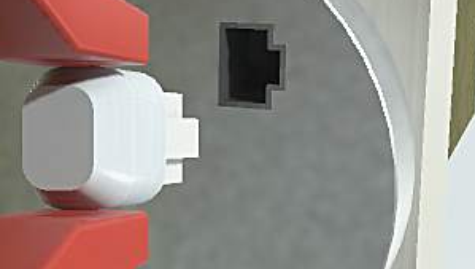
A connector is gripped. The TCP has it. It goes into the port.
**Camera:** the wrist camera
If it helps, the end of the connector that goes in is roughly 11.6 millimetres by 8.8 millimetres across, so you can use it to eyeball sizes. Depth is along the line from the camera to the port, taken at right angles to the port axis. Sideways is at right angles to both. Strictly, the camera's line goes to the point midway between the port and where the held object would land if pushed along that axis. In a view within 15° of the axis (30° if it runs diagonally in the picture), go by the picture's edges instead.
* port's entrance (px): x=245, y=65
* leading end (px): x=159, y=138
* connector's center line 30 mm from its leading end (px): x=74, y=138
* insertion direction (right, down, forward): [0.38, -0.19, 0.91]
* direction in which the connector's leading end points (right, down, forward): [0.35, 0.00, 0.94]
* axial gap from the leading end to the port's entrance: 46 mm
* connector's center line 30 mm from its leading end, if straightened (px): x=67, y=188
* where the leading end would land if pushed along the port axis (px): x=252, y=86
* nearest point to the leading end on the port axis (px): x=150, y=112
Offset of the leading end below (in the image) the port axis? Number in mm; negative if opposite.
+4
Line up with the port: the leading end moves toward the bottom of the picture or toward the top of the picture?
up
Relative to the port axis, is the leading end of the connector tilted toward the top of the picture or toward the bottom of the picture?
down
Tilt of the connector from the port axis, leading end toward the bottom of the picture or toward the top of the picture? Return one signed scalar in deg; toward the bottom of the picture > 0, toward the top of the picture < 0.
+9
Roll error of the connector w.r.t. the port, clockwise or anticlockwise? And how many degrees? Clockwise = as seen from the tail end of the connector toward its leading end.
anticlockwise, 4 degrees
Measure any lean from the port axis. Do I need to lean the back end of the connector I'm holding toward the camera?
No.
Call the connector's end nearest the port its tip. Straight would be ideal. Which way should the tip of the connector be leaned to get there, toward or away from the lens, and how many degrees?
Toward the lens, 7°
